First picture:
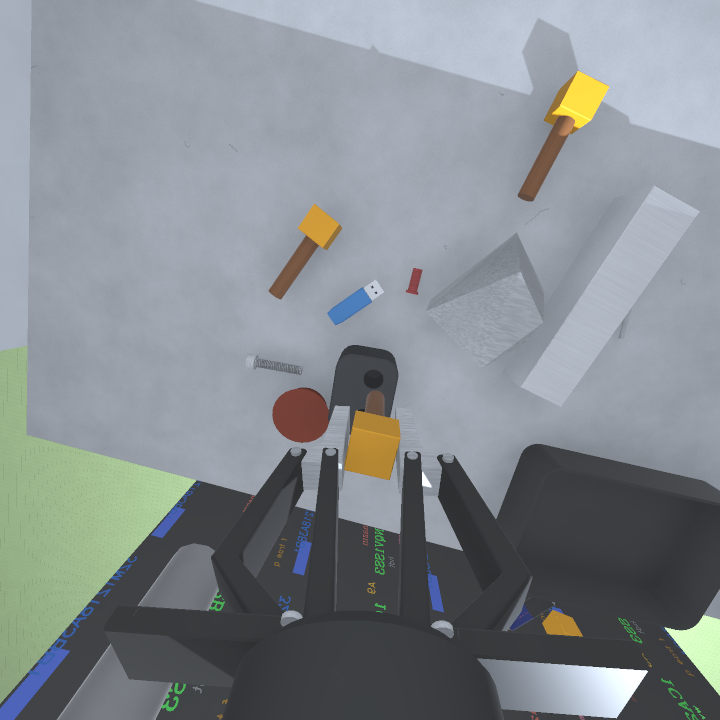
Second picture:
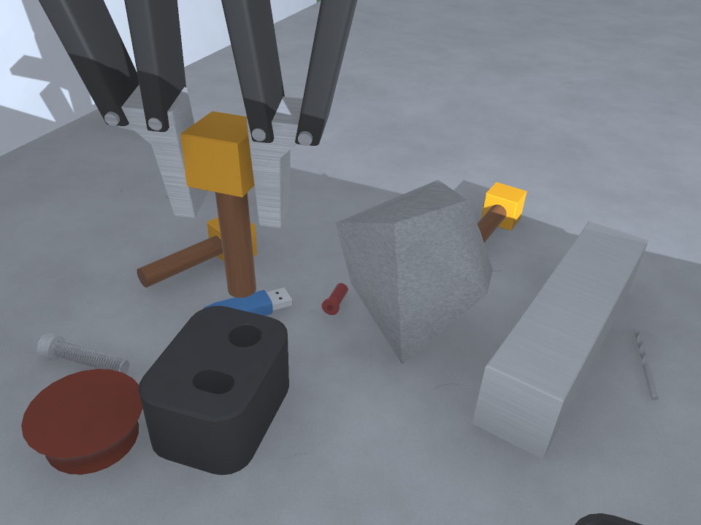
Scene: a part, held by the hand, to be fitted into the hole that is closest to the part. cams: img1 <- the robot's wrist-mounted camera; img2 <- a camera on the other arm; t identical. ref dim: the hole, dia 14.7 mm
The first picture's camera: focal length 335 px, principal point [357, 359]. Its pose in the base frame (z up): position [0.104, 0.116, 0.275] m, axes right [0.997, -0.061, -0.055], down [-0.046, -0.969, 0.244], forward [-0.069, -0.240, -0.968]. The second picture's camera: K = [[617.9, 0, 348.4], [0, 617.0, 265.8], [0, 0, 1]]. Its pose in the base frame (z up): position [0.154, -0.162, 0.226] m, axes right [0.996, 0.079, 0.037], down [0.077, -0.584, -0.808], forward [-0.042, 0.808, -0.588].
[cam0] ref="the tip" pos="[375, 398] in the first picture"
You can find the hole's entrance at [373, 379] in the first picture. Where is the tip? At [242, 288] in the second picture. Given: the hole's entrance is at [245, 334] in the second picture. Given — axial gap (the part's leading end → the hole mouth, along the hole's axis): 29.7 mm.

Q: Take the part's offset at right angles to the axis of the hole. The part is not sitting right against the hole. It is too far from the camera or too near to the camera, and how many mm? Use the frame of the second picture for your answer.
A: Too near to the camera, by 4 mm.
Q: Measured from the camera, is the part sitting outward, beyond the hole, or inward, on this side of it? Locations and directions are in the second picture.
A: Inward
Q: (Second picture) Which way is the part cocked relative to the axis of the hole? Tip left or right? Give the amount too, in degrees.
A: right, 1°
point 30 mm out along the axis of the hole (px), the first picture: [373, 393]
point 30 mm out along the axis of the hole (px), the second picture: [240, 282]
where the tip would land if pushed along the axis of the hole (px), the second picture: [246, 341]
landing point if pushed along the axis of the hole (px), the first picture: [375, 384]
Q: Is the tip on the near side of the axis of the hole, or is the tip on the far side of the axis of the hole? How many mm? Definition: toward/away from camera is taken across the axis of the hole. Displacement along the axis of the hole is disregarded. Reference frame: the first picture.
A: far side, 4 mm
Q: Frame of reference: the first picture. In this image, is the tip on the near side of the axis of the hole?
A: no
